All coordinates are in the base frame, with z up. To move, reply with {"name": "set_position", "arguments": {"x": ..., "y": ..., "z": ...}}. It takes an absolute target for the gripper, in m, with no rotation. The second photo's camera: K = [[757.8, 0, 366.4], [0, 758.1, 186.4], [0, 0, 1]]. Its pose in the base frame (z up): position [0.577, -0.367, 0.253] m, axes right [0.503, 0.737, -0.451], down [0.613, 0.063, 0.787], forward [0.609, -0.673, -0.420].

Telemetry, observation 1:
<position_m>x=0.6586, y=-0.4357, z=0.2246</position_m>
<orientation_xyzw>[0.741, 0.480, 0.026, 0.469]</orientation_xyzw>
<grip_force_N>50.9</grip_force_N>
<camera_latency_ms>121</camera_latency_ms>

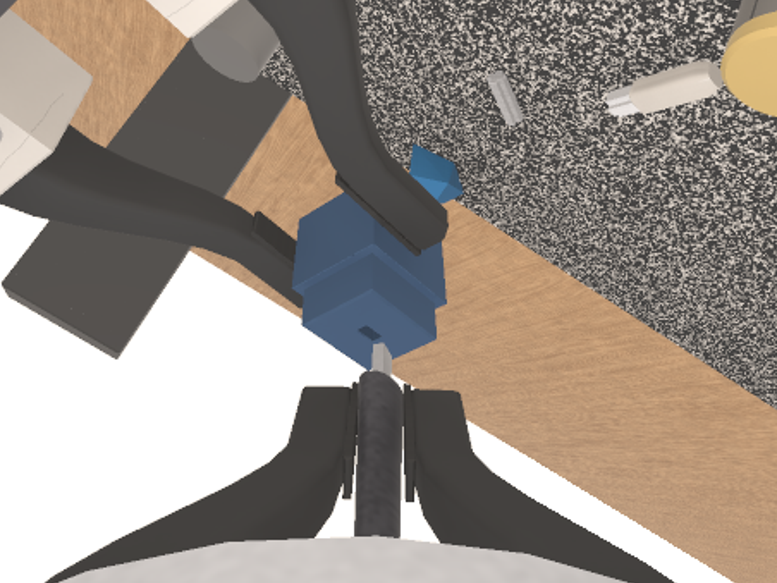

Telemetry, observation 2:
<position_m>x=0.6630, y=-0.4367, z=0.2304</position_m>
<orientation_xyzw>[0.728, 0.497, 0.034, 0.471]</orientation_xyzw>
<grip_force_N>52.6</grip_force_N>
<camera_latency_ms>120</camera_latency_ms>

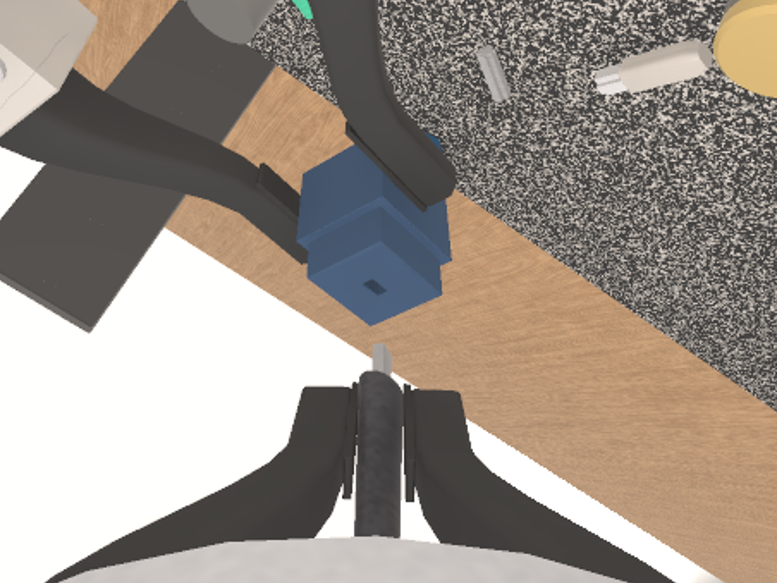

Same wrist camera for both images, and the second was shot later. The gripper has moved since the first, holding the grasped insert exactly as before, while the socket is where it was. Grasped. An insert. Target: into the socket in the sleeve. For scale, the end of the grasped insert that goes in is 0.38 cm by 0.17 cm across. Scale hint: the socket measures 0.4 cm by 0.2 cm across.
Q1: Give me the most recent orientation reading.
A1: [0.728, 0.497, 0.034, 0.471]
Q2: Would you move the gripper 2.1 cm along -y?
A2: {"name": "set_position", "arguments": {"x": 0.6630, "y": -0.4577, "z": 0.2304}}
